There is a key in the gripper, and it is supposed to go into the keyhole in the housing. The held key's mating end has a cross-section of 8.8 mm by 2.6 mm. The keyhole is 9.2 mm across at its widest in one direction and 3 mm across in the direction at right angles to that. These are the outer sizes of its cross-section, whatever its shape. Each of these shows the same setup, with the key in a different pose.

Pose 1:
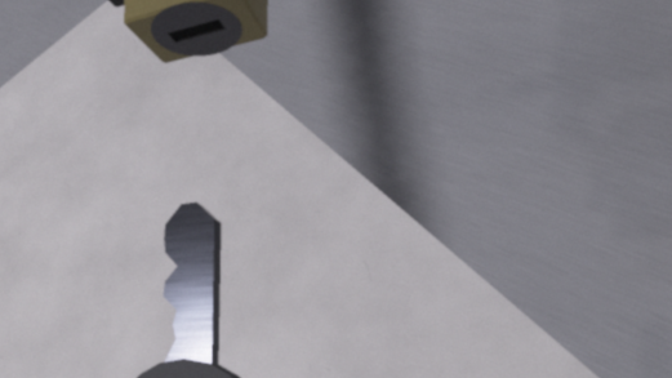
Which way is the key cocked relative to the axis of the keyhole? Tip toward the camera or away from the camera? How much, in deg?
0°
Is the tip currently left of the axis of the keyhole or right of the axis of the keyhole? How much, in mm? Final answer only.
Right, 0.1 mm
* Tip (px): (192, 205)
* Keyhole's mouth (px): (196, 31)

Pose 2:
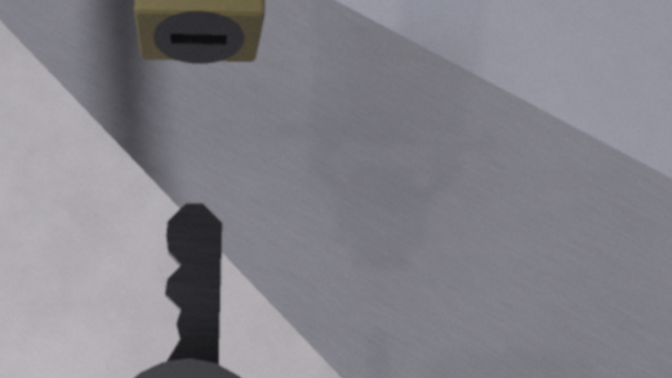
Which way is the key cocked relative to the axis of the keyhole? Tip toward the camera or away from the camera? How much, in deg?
0°
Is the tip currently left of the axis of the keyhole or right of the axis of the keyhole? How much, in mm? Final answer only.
0.0 mm
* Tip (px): (194, 205)
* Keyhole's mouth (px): (198, 39)

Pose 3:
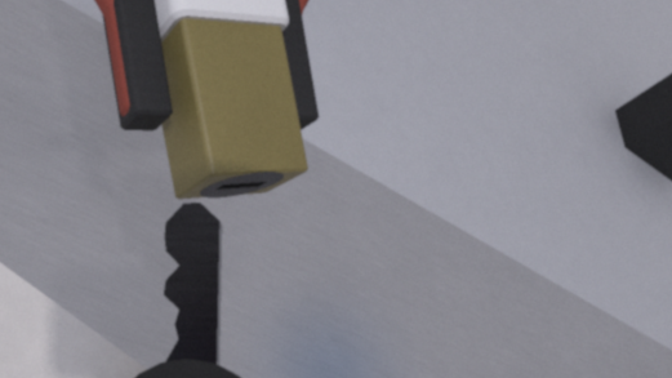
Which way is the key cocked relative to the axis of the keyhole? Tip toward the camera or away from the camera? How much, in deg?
Away, 7°
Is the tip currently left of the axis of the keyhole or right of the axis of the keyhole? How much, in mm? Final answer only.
Left, 8.4 mm
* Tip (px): (193, 205)
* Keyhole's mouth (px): (241, 185)

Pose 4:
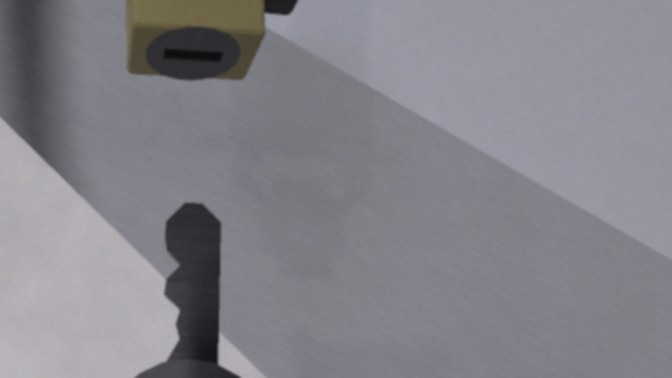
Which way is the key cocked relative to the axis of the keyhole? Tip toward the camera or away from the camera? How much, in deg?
Toward, 1°
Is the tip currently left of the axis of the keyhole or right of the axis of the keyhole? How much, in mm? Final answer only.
Left, 0.7 mm
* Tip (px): (193, 205)
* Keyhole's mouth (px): (193, 55)
